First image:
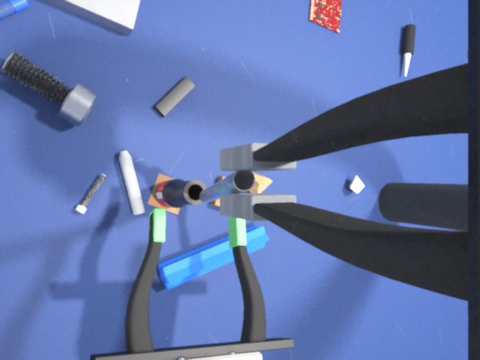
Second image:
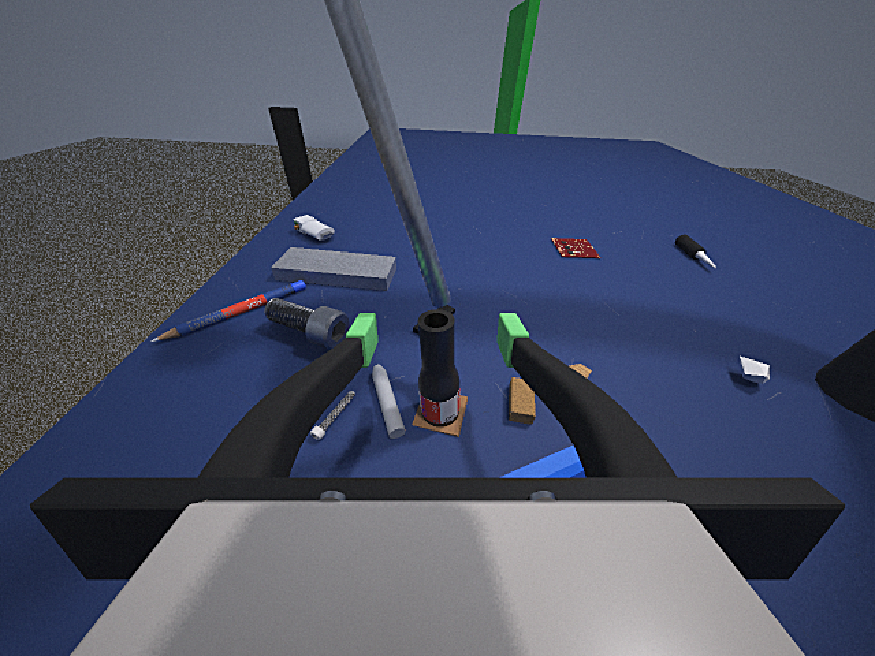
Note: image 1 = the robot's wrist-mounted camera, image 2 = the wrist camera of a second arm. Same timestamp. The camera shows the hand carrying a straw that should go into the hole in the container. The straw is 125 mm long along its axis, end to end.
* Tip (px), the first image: (205, 196)
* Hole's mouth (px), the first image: (195, 192)
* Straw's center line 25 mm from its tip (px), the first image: (210, 194)
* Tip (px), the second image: (441, 301)
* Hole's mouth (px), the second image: (436, 320)
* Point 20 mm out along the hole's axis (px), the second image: (434, 286)
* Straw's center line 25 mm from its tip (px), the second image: (425, 253)
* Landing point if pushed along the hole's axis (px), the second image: (442, 323)
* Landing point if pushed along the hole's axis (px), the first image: (199, 196)
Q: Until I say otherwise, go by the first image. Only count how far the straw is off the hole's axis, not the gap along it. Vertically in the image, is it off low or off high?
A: Low
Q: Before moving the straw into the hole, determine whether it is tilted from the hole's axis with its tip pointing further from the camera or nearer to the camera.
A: Further
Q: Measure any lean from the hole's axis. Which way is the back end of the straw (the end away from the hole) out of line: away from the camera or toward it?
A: Toward it
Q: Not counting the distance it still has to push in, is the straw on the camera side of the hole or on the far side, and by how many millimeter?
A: On the far side, 2.7 mm.
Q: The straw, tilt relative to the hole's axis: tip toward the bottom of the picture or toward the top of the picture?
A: Down
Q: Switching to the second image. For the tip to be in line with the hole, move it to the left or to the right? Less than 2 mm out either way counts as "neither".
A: Left
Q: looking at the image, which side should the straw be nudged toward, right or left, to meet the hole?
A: left
